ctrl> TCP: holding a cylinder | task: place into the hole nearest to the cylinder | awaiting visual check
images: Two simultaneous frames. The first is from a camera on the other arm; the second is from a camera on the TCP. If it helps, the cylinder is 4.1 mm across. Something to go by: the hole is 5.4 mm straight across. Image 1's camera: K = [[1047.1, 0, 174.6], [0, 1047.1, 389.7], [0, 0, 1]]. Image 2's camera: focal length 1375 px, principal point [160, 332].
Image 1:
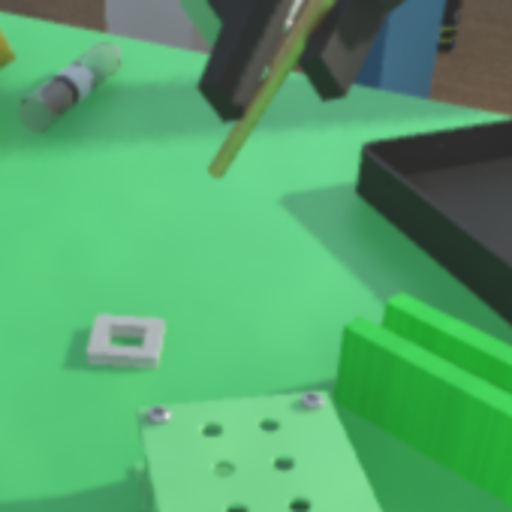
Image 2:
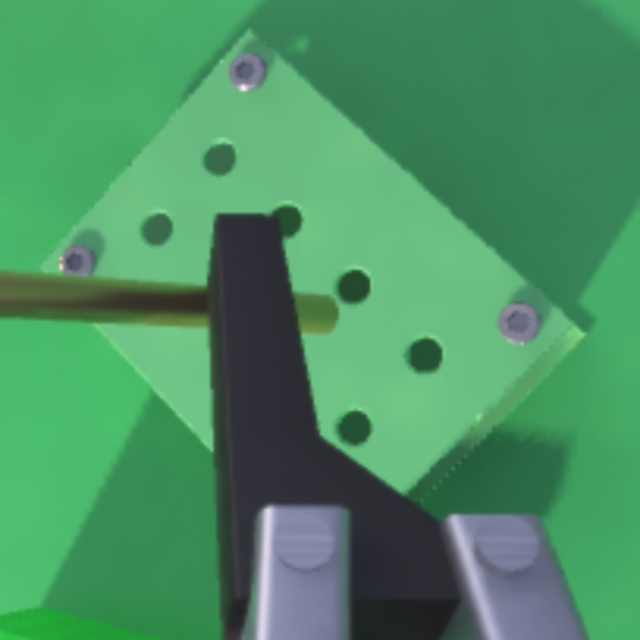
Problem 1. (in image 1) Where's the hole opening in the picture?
[211, 429]

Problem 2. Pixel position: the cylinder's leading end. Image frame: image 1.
[214, 172]

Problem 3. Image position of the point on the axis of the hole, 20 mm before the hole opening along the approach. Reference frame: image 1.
[214, 367]

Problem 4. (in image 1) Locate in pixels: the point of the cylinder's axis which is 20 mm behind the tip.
[257, 105]

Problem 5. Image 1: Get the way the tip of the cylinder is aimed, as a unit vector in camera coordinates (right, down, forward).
[-0.42, 0.56, 0.72]

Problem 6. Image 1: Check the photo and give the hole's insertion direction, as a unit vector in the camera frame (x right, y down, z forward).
[-0.02, 0.80, 0.60]

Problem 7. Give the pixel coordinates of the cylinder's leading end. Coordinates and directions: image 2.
[325, 314]

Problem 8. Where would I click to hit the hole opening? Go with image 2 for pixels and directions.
[424, 354]

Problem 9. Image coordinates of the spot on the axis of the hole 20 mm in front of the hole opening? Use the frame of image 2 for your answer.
[396, 342]

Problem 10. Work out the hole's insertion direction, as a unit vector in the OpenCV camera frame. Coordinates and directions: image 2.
[0.37, 0.10, 0.92]

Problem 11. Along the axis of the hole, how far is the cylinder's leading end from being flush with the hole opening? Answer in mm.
71.2 mm

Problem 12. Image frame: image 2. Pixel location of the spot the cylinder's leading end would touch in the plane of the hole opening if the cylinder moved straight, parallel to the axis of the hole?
[448, 366]

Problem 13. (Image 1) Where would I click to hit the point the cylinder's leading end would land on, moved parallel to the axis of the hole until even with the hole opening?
[204, 421]

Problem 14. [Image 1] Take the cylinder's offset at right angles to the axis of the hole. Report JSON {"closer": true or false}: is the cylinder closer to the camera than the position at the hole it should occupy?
{"closer": false}

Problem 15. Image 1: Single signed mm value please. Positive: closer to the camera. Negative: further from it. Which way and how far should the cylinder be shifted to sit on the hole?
3.4

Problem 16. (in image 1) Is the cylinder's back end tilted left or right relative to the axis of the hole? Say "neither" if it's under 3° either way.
right

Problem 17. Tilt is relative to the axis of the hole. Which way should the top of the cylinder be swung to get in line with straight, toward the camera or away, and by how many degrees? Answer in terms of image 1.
Away from the camera, 14°

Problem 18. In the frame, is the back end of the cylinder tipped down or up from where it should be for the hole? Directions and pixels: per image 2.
down

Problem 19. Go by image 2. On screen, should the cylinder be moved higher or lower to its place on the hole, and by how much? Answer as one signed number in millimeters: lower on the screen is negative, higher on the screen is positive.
+1.9 mm
